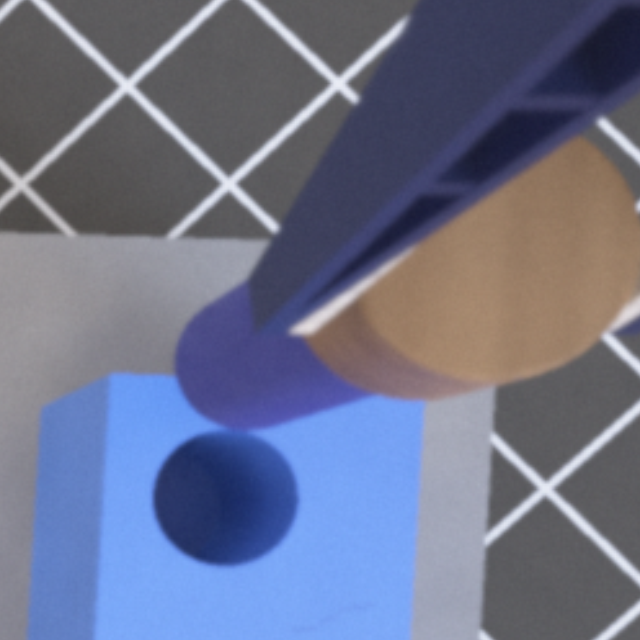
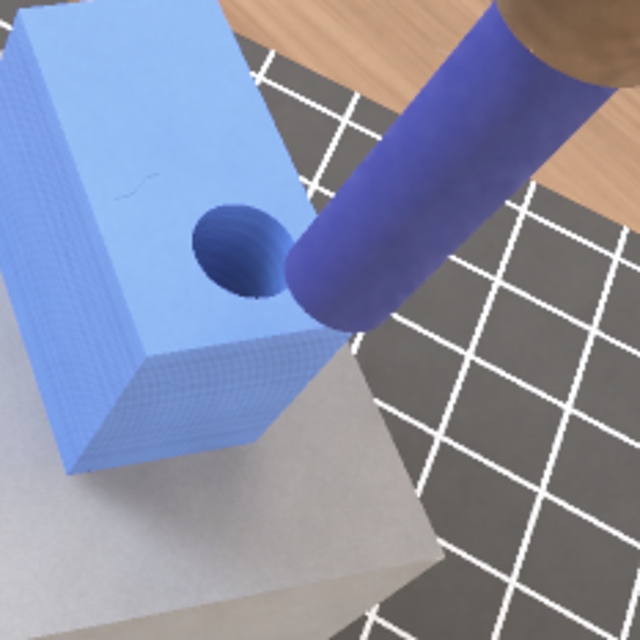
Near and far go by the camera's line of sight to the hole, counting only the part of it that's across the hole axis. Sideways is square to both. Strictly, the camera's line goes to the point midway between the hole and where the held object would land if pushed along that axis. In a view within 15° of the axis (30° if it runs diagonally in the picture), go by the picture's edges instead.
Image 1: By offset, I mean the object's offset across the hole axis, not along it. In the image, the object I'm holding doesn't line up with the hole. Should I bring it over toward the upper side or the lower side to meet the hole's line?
lower
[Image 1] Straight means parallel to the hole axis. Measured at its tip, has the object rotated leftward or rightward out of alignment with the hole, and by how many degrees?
Rightward, 2.6°
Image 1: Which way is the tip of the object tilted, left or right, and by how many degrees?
Right, 2.6 degrees
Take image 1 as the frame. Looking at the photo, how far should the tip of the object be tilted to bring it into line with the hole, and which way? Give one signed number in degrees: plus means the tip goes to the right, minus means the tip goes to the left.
-2.6°
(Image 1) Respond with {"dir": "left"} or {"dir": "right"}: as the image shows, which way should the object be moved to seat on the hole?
{"dir": "right"}
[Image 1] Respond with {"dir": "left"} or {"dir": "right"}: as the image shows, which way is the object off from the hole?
{"dir": "left"}
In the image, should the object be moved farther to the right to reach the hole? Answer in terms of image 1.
Yes
